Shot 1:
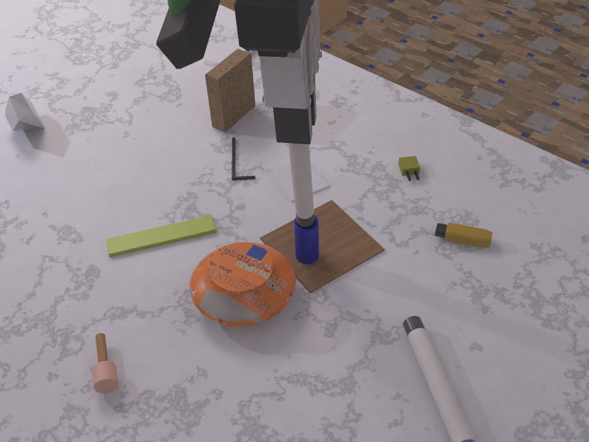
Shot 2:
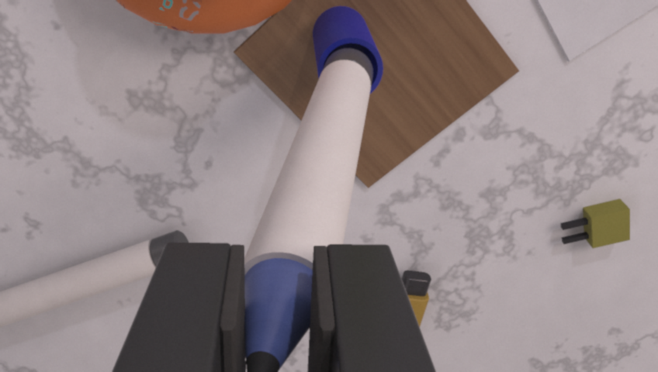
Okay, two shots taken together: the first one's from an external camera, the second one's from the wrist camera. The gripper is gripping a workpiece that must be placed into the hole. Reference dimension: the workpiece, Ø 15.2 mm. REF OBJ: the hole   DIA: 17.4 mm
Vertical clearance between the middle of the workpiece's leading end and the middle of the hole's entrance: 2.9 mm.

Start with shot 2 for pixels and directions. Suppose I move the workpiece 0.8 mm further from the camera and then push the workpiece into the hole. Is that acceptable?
No. Tilt the workpiece's rear end 9.7° to the right and 3.5° further from the camera, pivoting on its leading end. Then make that move, and slide it straight in.
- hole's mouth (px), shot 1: x=306, y=221
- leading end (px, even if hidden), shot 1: x=305, y=219
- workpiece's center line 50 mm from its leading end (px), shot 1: x=302, y=184
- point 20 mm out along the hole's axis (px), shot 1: x=305, y=204
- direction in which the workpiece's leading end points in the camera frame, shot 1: [0.06, 0.55, 0.83]
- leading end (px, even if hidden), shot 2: x=348, y=71
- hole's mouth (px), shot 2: x=350, y=70
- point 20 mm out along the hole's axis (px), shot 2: x=356, y=92
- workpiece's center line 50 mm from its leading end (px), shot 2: x=329, y=136
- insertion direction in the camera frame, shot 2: [-0.06, -0.48, 0.88]
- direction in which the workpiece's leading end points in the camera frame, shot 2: [0.12, -0.47, 0.88]
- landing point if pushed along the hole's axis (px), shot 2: x=347, y=68
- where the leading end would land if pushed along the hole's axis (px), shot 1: x=305, y=222
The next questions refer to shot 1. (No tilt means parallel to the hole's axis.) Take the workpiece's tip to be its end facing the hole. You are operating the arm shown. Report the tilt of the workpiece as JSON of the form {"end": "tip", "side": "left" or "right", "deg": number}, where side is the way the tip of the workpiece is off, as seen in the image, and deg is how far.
{"end": "tip", "side": "right", "deg": 1.9}
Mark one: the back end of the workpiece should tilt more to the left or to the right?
right
